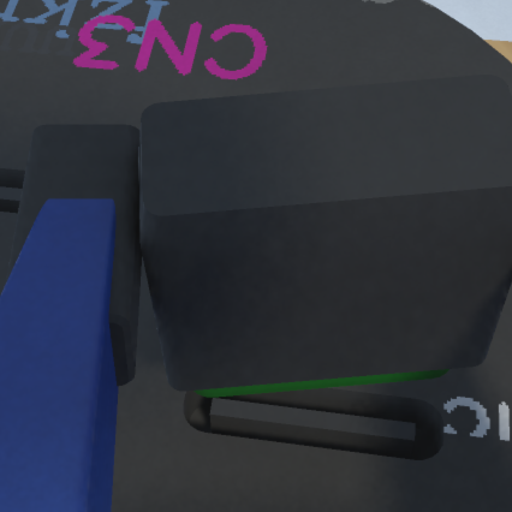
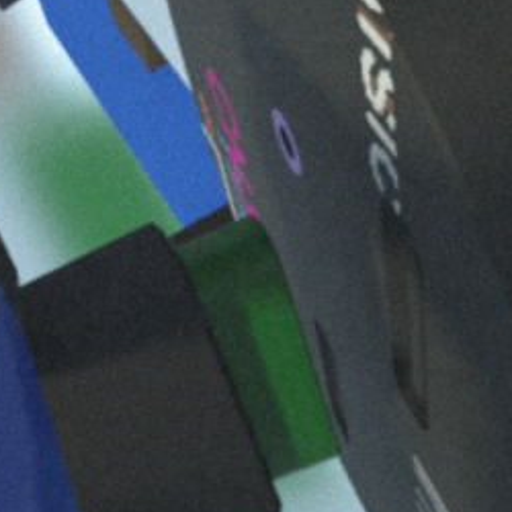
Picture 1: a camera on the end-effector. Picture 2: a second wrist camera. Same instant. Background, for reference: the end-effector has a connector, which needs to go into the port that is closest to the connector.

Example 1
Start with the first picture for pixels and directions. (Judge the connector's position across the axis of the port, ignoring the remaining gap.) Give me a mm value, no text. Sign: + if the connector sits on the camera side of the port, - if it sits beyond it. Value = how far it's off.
-3

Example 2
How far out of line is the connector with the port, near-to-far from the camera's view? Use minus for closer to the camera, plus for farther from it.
+3 mm

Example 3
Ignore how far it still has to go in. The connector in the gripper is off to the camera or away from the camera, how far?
Away from the camera, 3 mm.

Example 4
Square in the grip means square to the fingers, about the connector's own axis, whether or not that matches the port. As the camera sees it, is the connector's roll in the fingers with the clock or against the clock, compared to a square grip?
against the clock

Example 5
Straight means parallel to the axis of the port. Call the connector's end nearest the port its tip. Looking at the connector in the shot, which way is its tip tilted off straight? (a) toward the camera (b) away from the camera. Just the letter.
b

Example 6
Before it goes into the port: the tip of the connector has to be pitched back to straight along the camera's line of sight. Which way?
Toward the lens

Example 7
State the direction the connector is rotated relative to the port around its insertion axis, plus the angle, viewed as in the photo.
counterclockwise, 12.7°
